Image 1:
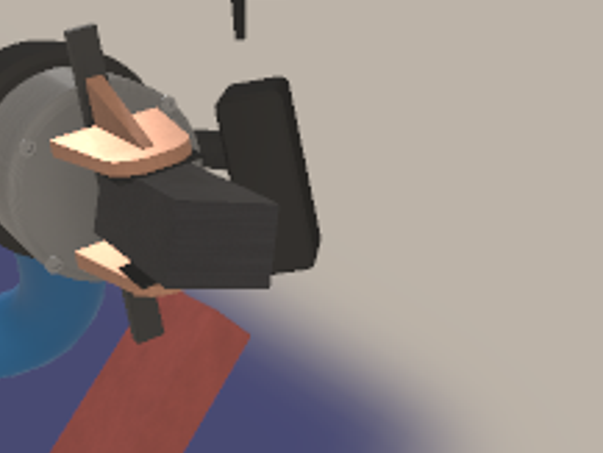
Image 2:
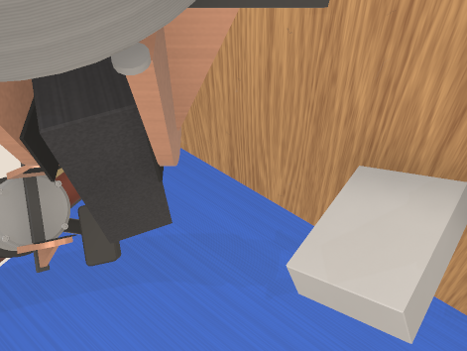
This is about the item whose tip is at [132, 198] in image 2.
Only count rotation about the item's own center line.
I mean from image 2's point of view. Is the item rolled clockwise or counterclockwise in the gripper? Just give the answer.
counterclockwise
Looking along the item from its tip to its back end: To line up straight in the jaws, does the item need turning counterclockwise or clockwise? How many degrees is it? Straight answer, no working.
counterclockwise, 20 deg
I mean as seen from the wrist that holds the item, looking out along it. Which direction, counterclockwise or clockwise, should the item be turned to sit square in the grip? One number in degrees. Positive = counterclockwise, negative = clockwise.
-20
